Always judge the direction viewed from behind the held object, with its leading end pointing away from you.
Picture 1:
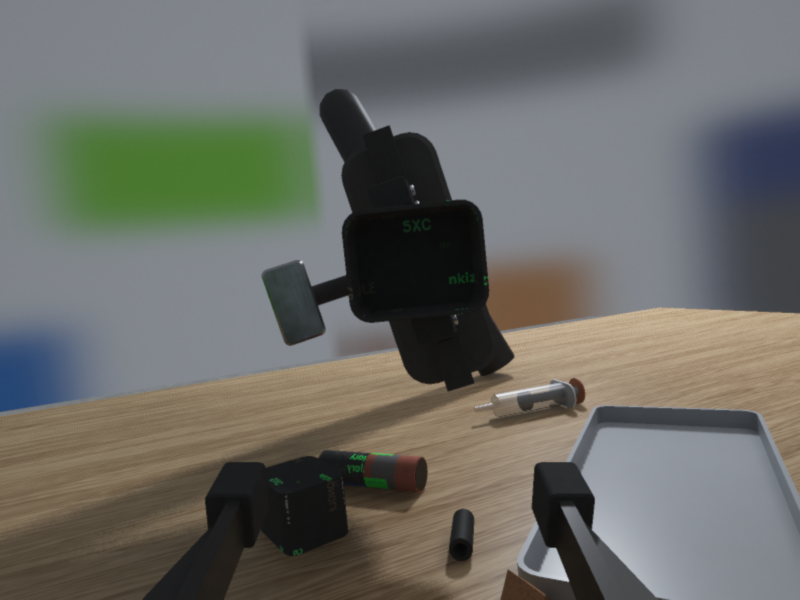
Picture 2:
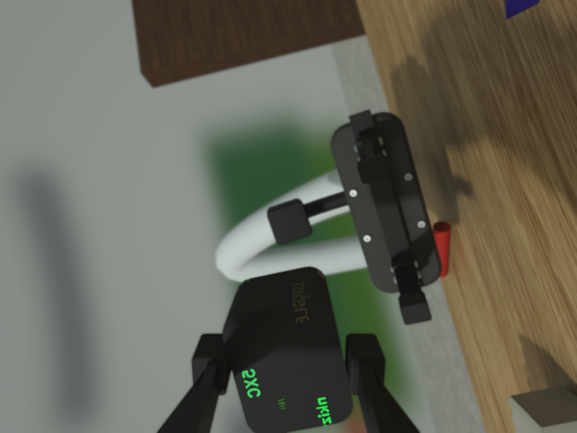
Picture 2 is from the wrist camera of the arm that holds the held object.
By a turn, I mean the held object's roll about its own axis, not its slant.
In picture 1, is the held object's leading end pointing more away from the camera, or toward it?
toward
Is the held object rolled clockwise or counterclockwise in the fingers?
counterclockwise
